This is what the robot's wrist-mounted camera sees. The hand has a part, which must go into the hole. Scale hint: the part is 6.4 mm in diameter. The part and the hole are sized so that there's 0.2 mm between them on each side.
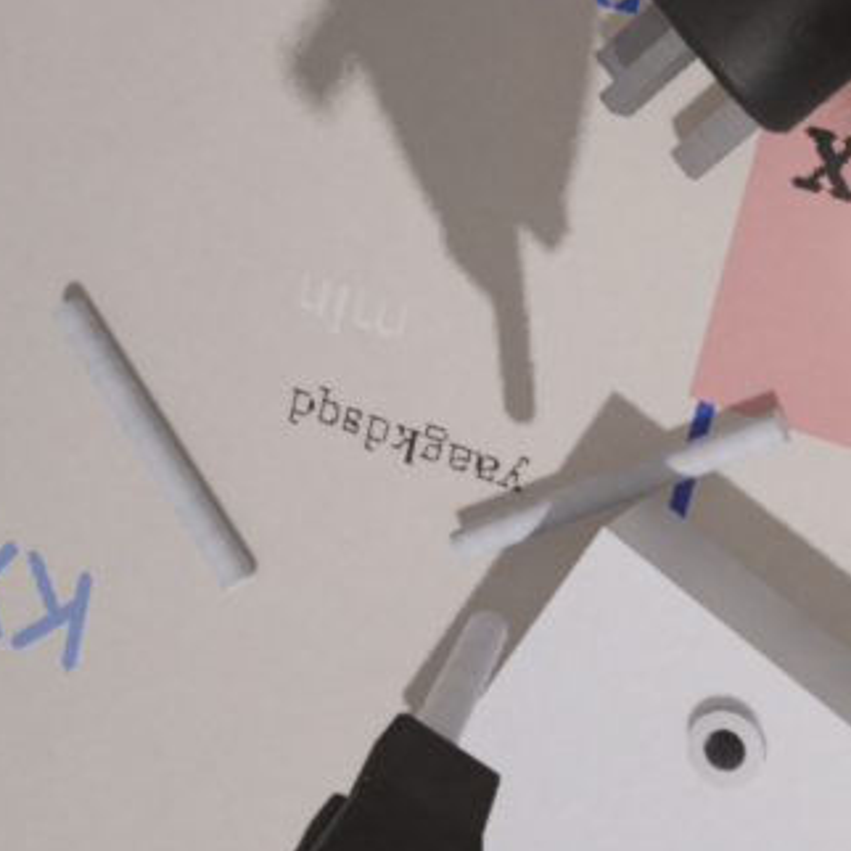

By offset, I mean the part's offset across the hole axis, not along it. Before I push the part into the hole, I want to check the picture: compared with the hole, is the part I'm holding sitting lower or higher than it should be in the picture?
higher
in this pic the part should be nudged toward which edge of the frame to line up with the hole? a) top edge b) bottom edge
b
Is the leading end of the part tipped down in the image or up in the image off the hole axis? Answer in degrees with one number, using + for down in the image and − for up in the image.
-6
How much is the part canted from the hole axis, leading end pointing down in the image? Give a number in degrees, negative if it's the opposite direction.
-6
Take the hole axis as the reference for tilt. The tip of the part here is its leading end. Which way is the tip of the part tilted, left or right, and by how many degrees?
Left, 13 degrees
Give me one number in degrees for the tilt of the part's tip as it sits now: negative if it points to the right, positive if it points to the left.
+13°
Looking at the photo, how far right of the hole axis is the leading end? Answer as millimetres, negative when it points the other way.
-35.5
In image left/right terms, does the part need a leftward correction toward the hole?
No
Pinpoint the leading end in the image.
(487, 629)
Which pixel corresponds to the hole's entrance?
(724, 750)
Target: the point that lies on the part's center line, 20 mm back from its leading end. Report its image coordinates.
(457, 690)
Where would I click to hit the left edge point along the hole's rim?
(704, 748)
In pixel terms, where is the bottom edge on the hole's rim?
(724, 770)
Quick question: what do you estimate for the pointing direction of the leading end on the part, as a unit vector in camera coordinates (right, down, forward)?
[0.01, -0.18, 0.98]
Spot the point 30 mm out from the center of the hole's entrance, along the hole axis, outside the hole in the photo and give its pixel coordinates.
(670, 841)
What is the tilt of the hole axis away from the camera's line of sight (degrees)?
27
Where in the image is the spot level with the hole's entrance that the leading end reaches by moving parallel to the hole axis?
(517, 608)
